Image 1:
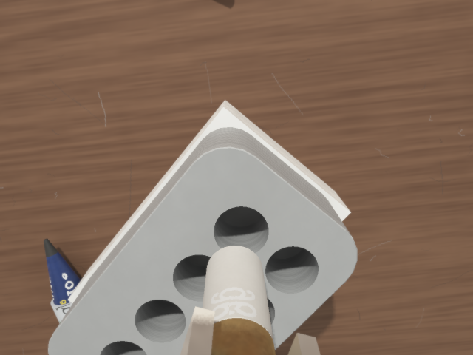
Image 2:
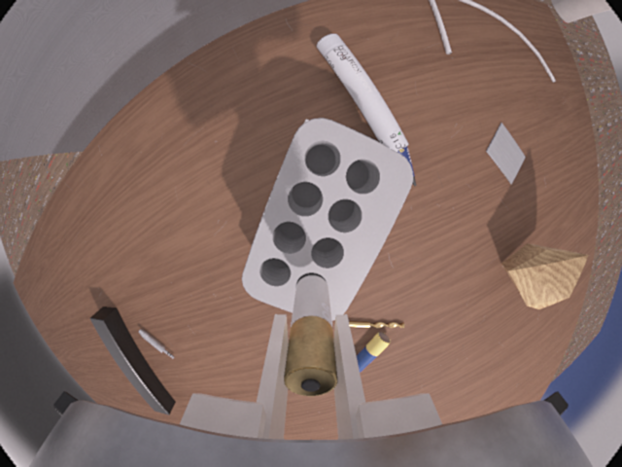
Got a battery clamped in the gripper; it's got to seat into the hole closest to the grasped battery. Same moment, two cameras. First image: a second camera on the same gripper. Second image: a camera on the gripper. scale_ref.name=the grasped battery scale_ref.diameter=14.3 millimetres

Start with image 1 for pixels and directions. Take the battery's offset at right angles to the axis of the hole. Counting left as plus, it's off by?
2 mm

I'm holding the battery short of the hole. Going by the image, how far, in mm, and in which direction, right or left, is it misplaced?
2 mm, left

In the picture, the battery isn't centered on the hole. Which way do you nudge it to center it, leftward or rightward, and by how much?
Rightward, 2 mm

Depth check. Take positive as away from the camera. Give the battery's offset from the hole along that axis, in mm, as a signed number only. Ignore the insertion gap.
+5
